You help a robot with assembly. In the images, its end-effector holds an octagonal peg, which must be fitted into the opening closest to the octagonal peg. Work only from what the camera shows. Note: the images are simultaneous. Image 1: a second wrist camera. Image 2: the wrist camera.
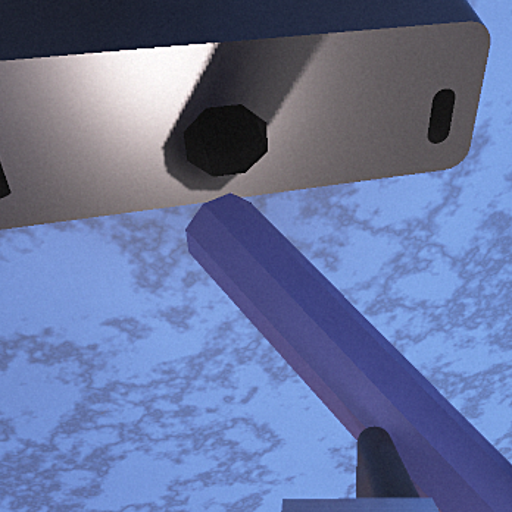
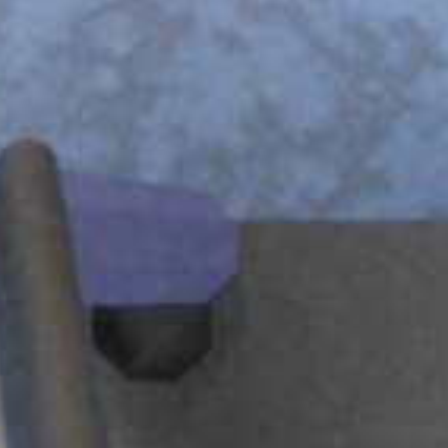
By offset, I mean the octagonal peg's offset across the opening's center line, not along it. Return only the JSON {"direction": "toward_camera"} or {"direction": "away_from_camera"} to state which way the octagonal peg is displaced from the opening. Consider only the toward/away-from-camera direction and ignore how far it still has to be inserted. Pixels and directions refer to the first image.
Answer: {"direction": "away_from_camera"}

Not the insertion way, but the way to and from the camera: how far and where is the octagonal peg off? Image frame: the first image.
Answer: 10 mm too far from the camera

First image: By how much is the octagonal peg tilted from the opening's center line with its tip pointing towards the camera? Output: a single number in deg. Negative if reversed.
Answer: 4

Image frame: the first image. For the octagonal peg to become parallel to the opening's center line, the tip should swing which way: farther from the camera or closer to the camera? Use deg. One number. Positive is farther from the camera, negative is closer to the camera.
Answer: 4

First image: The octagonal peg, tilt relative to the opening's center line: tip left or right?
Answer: left

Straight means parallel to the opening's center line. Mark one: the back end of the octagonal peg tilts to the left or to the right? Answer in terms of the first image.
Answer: right

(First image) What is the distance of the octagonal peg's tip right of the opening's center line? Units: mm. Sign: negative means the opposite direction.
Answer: -7
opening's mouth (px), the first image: (226,141)
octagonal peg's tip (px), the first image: (218,226)
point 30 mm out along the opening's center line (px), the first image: (257,235)
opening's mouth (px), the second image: (151,323)
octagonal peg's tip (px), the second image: (182,246)
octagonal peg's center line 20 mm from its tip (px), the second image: (121,242)
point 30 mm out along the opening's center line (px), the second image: (140,330)
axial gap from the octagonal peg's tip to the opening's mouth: 13 mm
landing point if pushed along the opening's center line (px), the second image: (184,248)
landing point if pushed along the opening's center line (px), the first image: (207,187)

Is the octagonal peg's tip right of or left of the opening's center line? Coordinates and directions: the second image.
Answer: right

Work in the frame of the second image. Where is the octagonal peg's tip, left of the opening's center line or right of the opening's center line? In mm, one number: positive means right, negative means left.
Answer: 5
